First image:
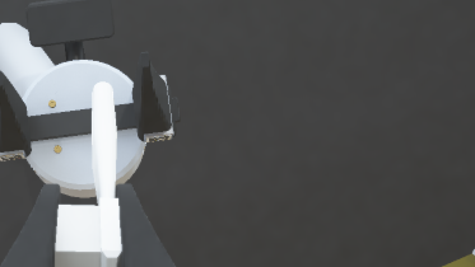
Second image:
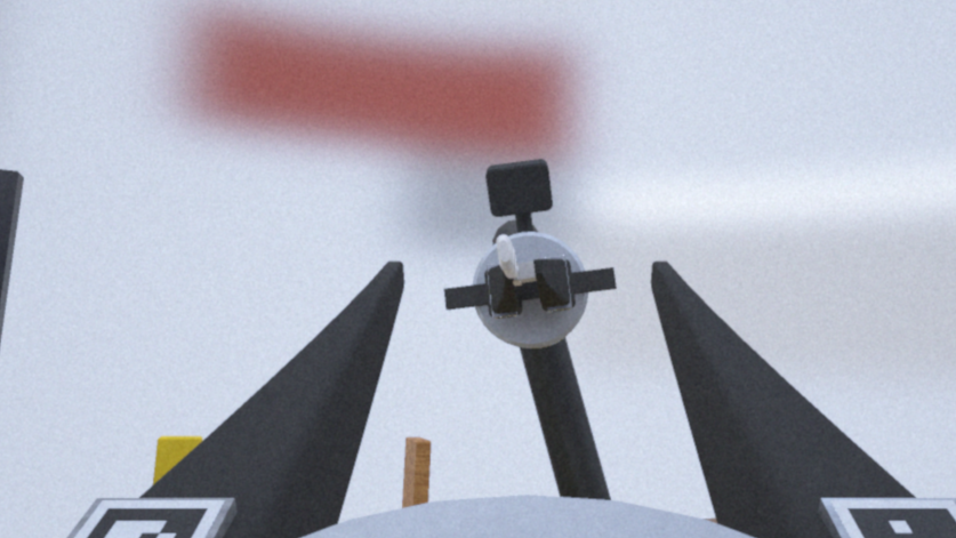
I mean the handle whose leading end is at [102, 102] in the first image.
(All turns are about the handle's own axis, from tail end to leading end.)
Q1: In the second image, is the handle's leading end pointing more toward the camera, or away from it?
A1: Toward
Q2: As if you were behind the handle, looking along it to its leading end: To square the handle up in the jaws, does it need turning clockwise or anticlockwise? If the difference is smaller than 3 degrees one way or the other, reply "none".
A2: none
